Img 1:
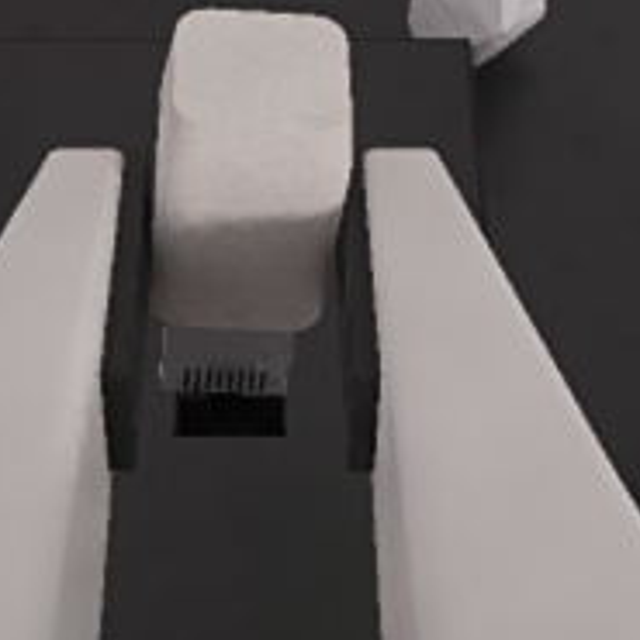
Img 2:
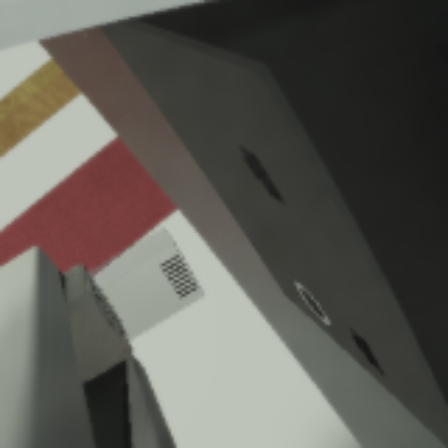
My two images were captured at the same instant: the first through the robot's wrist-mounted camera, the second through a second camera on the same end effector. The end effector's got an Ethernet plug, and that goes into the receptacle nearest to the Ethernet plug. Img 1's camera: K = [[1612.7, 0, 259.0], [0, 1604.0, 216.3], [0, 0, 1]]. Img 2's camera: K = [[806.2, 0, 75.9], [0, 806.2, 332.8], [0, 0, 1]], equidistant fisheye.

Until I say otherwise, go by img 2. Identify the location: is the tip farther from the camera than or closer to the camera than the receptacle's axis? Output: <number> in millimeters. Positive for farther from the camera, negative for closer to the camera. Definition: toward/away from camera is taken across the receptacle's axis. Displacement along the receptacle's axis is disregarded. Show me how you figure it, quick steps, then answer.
Img 2: tip at [185, 260], receptacle at [262, 175]
Img 1: tip at [223, 364], receptacle at [230, 407]
Let g be the gap along the axis, d the offset away from img 2's camera, and s the offset downward in img 2
s ≈ 3.1 mm
In img 2 it looks 18.8 mm out along the axis: 0.98 g + 0.2 d = 18.8
In img 1 it looks 4.1 mm out along the axis: 0.45 g + 0.78 d - 0.43 s = 4.1
Solving: g = 20.1 mm, d = -4.6 mm
Answer: -4.6
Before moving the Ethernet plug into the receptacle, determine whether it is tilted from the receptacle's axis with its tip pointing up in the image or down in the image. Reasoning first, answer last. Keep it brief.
Tip at [185, 260]
20 mm back along its center line: [82, 322]
If it were straight, that would be at [91, 336]
The difference has a component of 16.0 px up in the image
At about 6.0 px/mm, that's 16.0 / 6.0 = 2.7 mm
Its back end leans asin(2.7 / 20) = 8° that way, so its tip points down in the image
Answer: down
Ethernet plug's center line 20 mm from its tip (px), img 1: [240, 232]
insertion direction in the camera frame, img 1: [0.00, 0.55, 0.83]
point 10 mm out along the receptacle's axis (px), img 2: [218, 210]
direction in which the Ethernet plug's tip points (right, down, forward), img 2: [0.85, -0.51, -0.15]
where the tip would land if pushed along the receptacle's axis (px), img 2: [278, 186]
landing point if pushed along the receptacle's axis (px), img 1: [226, 454]
